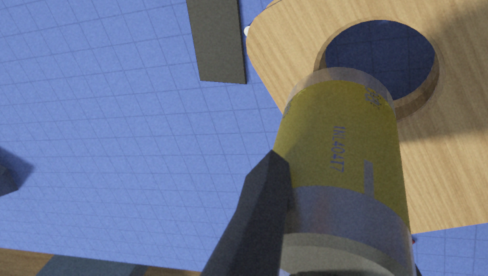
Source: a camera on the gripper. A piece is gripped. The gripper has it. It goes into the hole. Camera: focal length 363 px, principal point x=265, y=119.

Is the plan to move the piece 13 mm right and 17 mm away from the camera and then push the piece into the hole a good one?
Not yet. That move goes the wrong way. Swing the piece's back end 4° left and 3° toward the camera, pivoting on its leading end. Shift the piece 13 mm right and 17 mm toward the camera. Then slide it straight in.
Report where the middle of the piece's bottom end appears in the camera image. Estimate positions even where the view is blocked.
x=338, y=112
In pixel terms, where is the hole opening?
x=375, y=78
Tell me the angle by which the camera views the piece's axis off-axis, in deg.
35
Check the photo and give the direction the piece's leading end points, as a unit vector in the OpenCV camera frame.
[0.21, -0.58, 0.79]
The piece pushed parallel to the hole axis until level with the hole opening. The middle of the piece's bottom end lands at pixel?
x=339, y=107
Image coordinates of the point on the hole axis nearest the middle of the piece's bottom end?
x=375, y=82
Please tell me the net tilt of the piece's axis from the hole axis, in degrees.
5
